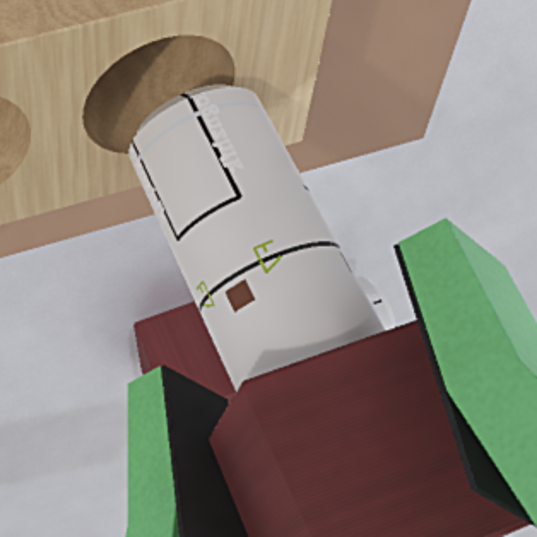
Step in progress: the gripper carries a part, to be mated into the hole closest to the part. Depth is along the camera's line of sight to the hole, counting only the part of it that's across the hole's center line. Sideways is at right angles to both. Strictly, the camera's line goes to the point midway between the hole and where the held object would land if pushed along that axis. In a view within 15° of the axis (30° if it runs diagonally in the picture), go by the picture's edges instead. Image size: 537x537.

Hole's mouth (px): (159, 97)
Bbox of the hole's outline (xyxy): [83, 35, 235, 153]
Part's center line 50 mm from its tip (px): (350, 440)
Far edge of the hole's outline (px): (183, 139)
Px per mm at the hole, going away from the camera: 4.3
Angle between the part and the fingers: 23°
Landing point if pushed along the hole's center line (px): (184, 110)
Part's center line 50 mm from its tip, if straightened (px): (355, 416)
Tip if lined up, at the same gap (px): (164, 105)
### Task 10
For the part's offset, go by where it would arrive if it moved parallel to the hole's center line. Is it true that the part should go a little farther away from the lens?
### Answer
No
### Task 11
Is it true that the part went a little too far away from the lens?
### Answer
Yes
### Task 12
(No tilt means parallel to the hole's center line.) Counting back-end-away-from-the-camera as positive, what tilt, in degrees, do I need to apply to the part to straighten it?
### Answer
-11 degrees
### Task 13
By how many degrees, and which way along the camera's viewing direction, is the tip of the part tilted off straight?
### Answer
11° toward the camera
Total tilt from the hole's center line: 11°
